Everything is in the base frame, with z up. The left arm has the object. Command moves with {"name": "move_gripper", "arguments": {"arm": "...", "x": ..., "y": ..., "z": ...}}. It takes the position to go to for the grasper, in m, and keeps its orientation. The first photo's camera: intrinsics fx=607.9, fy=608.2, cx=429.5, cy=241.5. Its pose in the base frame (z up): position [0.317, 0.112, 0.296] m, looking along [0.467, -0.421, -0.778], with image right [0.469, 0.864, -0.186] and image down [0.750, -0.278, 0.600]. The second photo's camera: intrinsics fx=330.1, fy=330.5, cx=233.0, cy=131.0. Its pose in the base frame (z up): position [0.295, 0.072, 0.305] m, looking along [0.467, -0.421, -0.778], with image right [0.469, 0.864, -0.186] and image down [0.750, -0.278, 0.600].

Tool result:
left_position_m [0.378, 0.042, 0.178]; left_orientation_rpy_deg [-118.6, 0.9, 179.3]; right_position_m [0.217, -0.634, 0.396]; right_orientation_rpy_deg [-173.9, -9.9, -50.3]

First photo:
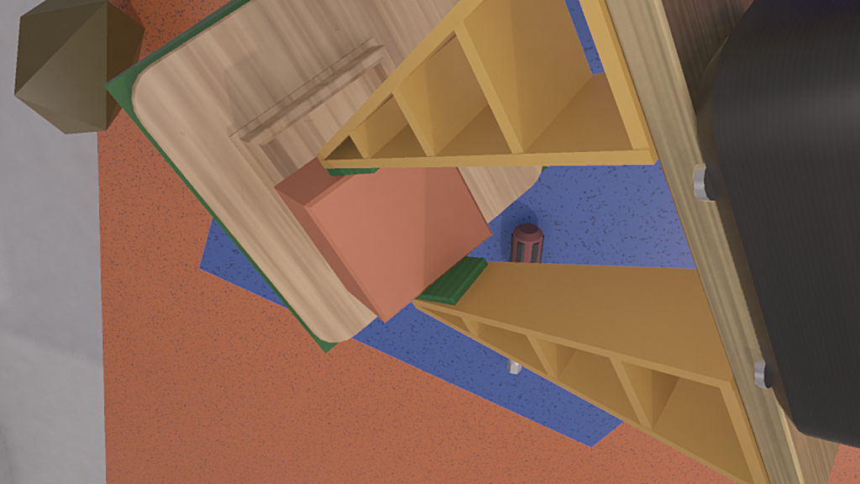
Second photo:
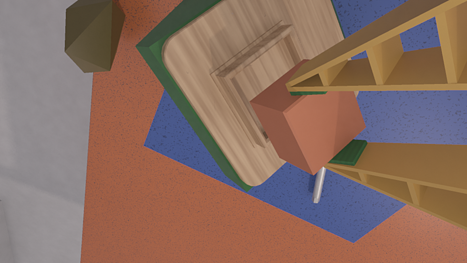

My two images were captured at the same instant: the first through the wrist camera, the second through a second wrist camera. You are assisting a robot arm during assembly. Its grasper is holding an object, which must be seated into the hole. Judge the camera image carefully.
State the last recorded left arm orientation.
[-118.6, 0.9, 179.3]

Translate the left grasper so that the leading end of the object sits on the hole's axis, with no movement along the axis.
{"name": "move_gripper", "arguments": {"arm": "left", "x": 0.377, "y": 0.051, "z": 0.170}}
